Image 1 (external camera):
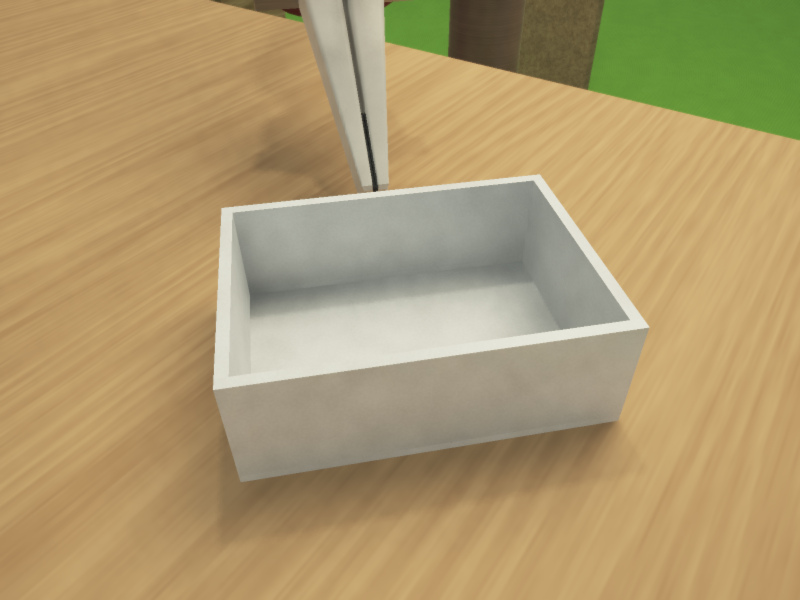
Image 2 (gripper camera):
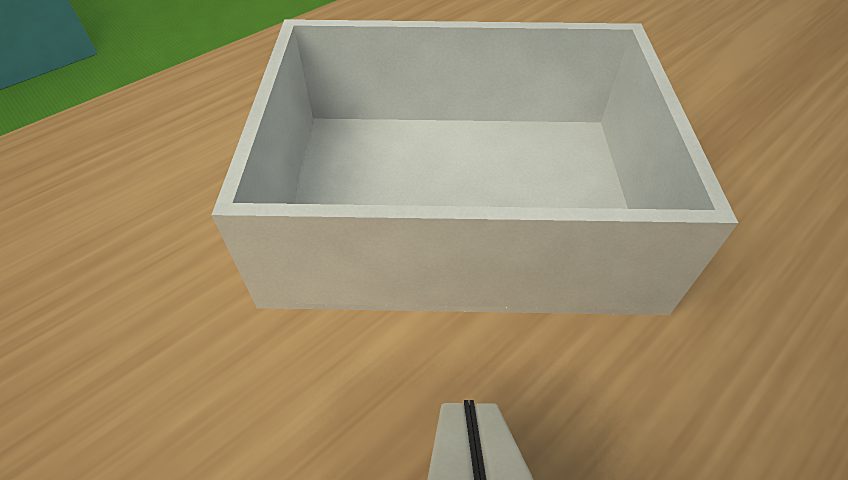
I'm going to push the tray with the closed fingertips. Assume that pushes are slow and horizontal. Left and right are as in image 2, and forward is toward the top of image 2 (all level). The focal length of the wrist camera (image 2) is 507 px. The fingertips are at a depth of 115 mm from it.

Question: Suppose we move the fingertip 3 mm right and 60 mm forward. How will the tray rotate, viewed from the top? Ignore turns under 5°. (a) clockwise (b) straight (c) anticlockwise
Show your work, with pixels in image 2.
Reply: The push goes from (467, 433) to (465, 229).
In image 2, it goes mostly up.
The center of mass is at (461, 169).
The push's line passes through the center of mass.
Pushing up, through the center of mass, slides it with almost no turn.
Answer: b

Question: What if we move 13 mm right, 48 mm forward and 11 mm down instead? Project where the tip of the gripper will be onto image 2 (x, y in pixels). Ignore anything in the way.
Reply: (499, 283)
